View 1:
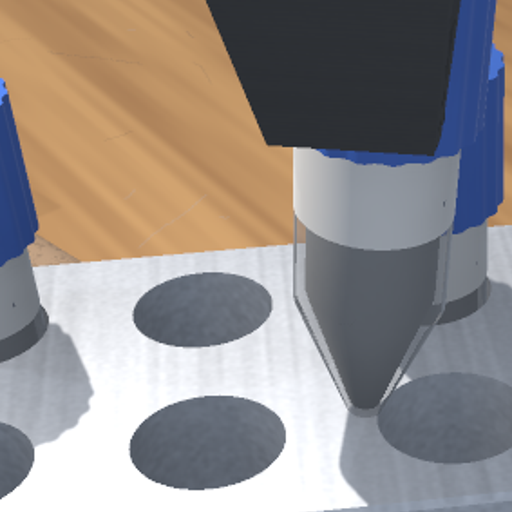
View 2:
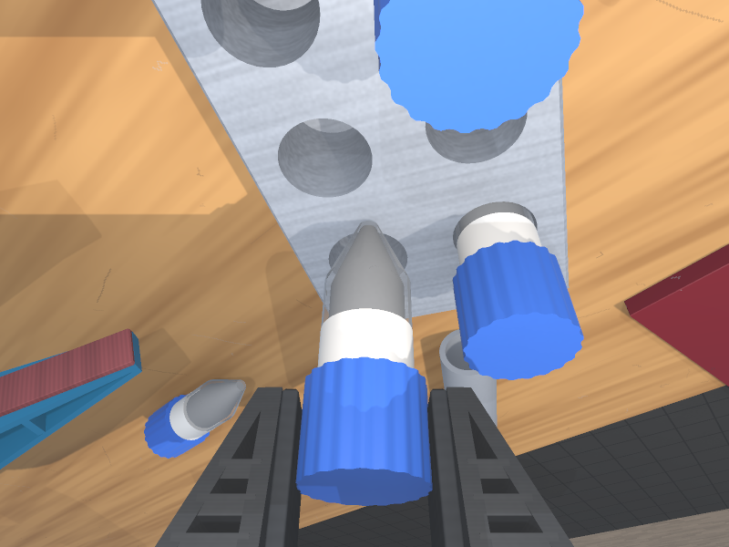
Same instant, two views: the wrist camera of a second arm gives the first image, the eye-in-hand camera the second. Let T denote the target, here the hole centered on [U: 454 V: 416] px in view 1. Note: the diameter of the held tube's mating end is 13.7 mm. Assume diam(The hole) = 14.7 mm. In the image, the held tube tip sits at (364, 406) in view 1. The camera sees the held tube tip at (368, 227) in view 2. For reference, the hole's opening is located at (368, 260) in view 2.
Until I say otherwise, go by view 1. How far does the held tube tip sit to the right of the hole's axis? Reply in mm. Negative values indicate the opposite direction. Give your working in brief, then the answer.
Leading end at (364, 406), hole at (454, 416)
Gap along the axis ≈ 0.3 mm
Pushed straight in, it lands at (364, 409)
Its miss has a component of 88.9 px to the left
Scale that way ≈ 10.46 px/mm
Offset = 88.9 / 10.46 = 8.5 mm
Answer: -8.5

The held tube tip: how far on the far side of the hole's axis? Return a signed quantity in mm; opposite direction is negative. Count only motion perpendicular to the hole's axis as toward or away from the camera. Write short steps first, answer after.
View 1: leading end at (364, 406), hole at (454, 416)
View 2: leading end at (368, 227), hole at (368, 260)
Let g be the gap along the axis, d the offset away from view 1's camera, and s the offset to the right in view 1
s ≈ -8.5 mm
In view 1 it looks 1.1 mm out along the axis: 0.81 g + 0.58 d + 0.02 s = 1.1
In view 2 it looks 0.1 mm across the axis (right is positive): 0.98 d + 0.19 s = 0.1
Solving: g = 0.3 mm, d = 1.8 mm
Answer: 1.8

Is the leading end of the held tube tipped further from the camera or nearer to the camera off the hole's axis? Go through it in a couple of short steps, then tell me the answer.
If it were straight, the held tube would be seen about 55° from end-on
It's seen about 53° from end-on
Its back end leans 55 - 53 = 2° nearer to the camera, so its leading end points further from the camera
Answer: further

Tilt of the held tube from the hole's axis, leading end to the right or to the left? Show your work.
Leading end at (364, 406)
20 mm back along its center line: (373, 219)
If it were straight, that would be at (350, 215)
The difference has a component of 22.7 px to the right
At about 11.62 px/mm, that's 22.7 / 11.62 = 2.0 mm
Its back end leans asin(2.0 / 20) = 6° that way, so its leading end points to the left
Answer: left
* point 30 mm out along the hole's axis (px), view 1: (448, 112)
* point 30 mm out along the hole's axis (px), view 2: (369, 406)
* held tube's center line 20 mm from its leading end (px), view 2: (366, 326)
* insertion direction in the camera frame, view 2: [0.00, -0.74, 0.68]
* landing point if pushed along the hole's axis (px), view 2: (368, 225)

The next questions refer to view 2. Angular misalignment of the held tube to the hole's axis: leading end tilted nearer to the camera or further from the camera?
nearer

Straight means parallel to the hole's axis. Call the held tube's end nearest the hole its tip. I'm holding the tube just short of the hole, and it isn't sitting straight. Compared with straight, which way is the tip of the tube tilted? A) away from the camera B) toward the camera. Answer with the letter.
B

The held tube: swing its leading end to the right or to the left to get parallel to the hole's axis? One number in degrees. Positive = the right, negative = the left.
-1
